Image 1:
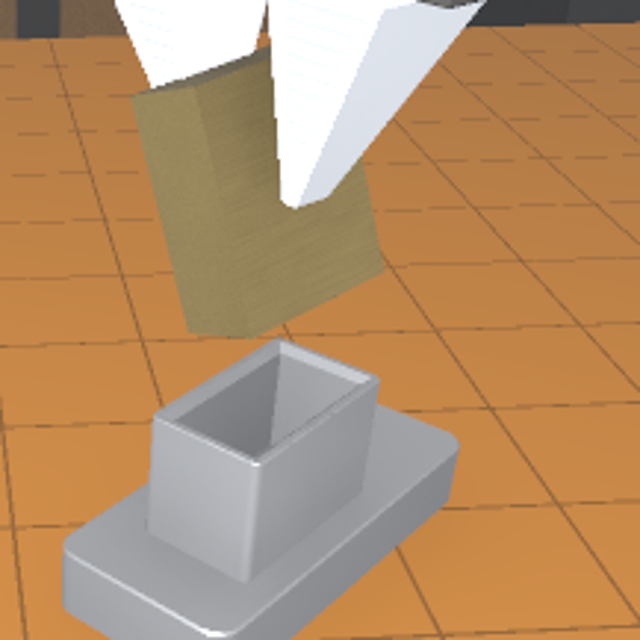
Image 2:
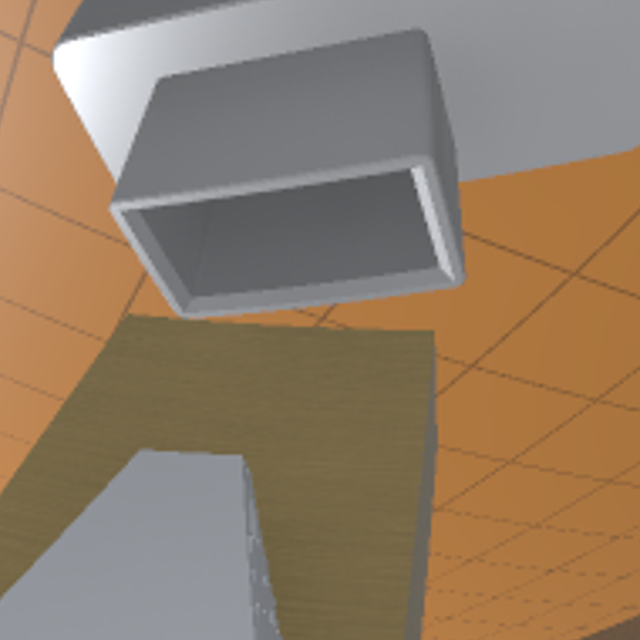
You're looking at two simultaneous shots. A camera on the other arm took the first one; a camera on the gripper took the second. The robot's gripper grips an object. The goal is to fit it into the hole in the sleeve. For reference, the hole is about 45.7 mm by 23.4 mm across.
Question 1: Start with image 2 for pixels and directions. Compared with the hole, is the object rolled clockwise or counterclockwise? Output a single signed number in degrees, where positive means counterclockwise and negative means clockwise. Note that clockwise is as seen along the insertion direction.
-10

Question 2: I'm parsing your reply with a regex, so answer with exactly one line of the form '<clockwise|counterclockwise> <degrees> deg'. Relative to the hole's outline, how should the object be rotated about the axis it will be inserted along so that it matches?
counterclockwise 10 deg

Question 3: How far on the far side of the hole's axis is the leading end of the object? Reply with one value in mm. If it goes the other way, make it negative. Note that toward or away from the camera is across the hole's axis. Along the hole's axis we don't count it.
+0.8

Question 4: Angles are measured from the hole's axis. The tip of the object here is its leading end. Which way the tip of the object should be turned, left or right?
It should be turned to the left.

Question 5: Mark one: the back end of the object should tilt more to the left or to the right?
right

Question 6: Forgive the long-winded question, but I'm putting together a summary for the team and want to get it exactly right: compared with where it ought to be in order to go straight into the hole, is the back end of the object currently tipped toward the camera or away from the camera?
Toward

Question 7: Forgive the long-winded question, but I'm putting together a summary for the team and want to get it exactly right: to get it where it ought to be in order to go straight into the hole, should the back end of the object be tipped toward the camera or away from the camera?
Away
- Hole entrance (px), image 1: [269, 395]
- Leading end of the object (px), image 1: [287, 302]
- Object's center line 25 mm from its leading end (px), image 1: [264, 199]
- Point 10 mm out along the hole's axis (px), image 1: [273, 360]
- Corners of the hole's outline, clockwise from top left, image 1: [172, 414], [281, 346], [361, 377], [254, 452]
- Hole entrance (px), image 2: [289, 250]
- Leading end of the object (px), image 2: [282, 385]
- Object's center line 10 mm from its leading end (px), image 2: [266, 430]
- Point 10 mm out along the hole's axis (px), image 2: [282, 297]
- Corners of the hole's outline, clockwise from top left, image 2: [135, 217], [411, 178], [440, 276], [190, 306]
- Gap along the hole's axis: 25.5 mm
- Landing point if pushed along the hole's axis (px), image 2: [297, 254]
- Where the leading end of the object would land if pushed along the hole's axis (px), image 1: [276, 396]
